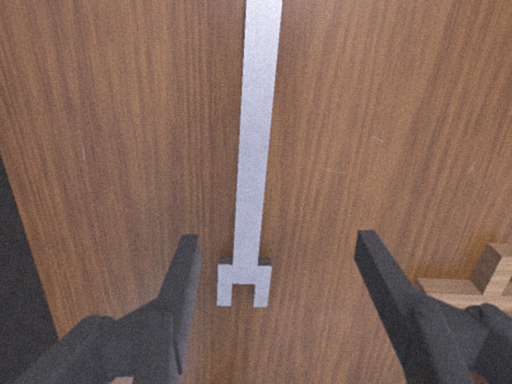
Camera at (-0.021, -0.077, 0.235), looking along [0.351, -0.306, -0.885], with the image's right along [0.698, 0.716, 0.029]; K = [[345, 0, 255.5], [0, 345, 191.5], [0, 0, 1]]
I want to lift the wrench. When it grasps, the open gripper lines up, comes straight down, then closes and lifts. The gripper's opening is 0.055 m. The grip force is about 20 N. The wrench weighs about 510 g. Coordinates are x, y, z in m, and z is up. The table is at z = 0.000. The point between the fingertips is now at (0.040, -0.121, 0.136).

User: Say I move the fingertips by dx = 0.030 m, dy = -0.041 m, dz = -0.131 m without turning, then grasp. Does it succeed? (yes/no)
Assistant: yes

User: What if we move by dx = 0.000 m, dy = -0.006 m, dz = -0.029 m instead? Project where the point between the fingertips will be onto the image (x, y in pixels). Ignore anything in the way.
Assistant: (262, 214)

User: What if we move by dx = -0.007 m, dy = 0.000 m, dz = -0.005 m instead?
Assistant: (263, 227)
